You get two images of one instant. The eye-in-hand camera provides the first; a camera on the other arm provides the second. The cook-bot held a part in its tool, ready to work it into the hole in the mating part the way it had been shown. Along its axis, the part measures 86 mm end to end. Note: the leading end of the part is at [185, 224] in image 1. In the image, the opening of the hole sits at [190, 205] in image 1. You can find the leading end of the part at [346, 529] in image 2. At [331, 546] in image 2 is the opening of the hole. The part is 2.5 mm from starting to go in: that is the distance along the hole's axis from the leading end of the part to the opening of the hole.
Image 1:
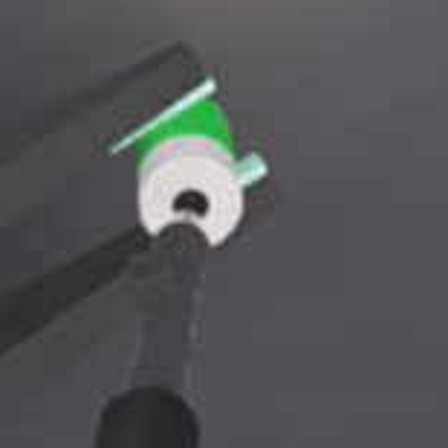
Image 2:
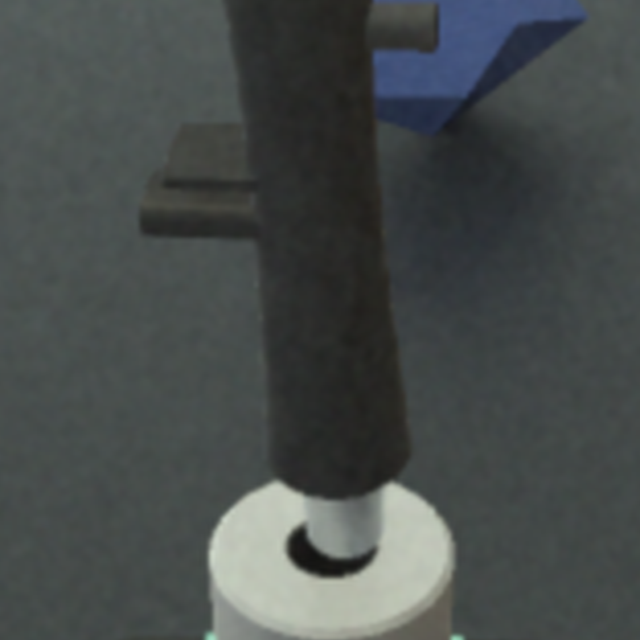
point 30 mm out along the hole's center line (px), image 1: [203, 324]
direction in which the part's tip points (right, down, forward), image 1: [0.15, -0.48, 0.87]
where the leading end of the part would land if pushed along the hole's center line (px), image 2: [346, 563]
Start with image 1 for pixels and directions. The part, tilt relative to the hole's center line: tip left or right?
right
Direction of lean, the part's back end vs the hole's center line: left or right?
left
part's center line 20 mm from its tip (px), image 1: [171, 302]
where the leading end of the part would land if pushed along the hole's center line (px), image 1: [184, 215]
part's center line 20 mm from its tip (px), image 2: [320, 244]
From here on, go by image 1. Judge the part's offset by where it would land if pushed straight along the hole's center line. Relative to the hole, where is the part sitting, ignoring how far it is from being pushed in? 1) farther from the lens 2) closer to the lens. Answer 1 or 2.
1
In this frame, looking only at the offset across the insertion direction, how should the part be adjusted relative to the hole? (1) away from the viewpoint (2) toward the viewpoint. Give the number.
2
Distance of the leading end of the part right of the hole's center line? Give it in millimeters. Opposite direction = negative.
-1
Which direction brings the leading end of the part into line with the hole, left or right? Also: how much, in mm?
1 mm right
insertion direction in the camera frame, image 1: [0.02, -0.47, 0.88]
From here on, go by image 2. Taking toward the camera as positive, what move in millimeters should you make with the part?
-1 mm
